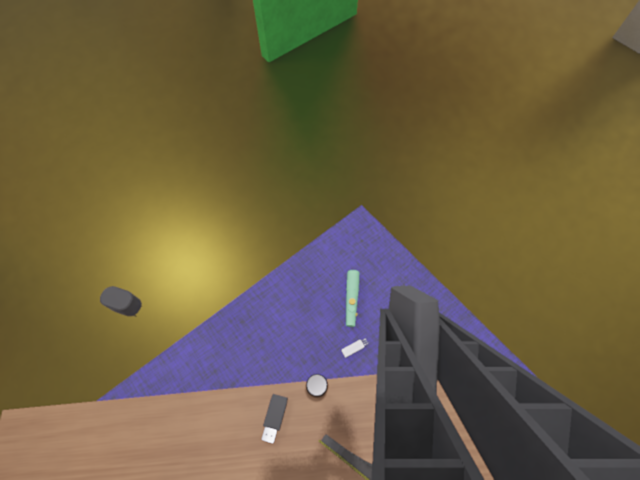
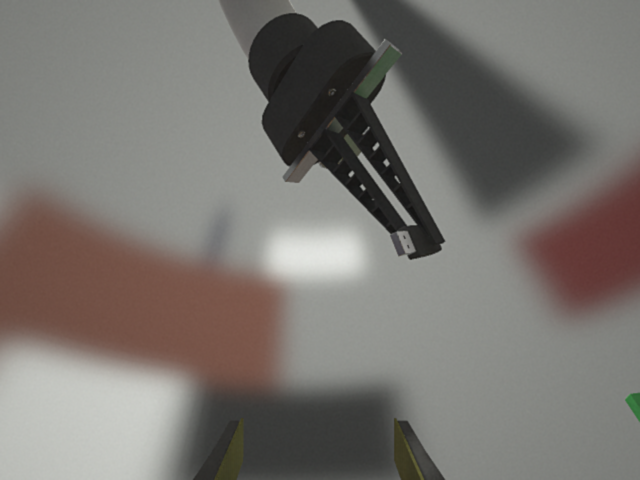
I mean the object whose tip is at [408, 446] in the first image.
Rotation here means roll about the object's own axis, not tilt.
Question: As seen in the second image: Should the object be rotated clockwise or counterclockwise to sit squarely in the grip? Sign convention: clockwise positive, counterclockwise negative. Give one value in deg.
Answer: -14.2
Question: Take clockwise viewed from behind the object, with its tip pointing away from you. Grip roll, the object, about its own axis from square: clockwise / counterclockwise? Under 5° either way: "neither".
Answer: Counterclockwise
